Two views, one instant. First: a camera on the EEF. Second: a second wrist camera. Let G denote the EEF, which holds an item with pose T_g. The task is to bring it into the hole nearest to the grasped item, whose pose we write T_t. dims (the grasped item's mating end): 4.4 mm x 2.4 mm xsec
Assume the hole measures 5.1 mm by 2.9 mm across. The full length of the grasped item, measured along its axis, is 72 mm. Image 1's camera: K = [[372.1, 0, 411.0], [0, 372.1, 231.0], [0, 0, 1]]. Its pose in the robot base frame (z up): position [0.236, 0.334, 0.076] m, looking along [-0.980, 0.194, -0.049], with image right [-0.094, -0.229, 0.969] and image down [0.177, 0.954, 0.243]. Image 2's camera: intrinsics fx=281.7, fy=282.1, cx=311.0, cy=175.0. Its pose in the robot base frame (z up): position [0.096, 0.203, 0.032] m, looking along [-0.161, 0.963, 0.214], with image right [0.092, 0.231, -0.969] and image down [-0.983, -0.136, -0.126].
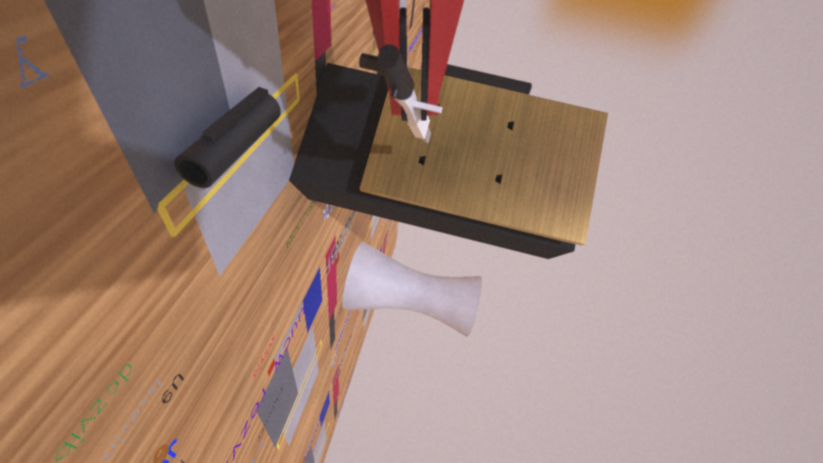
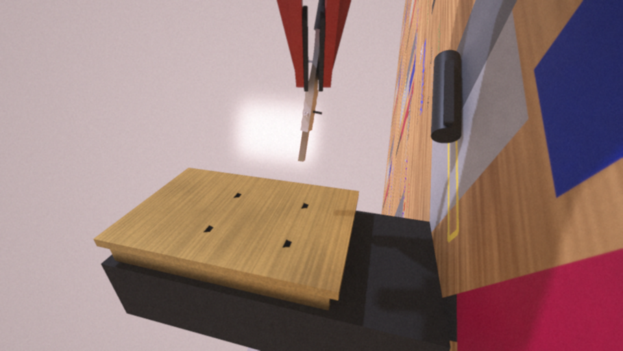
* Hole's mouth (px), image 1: (421, 160)
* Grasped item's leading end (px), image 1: (426, 137)
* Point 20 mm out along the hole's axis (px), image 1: (423, 142)
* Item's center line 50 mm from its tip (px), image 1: (405, 92)
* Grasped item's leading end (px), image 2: (301, 160)
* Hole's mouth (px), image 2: (305, 206)
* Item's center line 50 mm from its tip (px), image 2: (319, 40)
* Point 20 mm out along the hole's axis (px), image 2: (304, 170)
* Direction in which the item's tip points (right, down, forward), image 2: [-0.15, 0.93, 0.33]
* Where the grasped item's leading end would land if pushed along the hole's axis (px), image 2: (302, 205)
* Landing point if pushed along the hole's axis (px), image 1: (424, 160)
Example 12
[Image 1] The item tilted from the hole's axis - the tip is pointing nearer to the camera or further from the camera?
Further
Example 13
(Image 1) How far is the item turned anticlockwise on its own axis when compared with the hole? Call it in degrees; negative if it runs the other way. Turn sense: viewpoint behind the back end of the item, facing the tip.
-3
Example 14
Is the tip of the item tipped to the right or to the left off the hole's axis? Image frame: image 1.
Right
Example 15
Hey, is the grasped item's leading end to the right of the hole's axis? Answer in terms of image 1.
Yes
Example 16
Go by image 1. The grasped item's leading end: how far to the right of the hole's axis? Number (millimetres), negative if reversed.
1.4
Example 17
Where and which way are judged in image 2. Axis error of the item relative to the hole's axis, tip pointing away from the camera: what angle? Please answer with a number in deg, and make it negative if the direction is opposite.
-10
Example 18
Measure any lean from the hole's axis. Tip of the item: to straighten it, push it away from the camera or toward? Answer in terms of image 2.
Away
